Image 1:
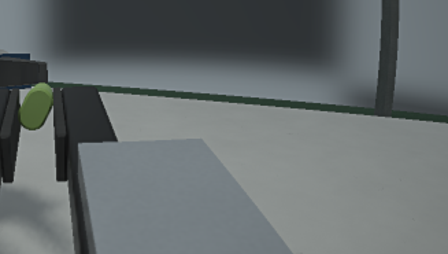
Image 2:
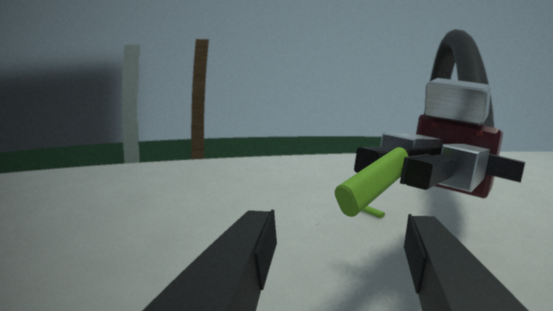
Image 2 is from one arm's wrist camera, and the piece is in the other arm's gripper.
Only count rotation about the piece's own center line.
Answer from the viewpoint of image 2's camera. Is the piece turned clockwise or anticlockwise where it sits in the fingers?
Anticlockwise
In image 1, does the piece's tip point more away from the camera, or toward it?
Away
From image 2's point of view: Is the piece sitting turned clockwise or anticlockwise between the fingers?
Anticlockwise
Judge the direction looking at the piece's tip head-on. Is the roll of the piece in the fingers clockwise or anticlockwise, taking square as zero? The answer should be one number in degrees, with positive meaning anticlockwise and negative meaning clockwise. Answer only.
28
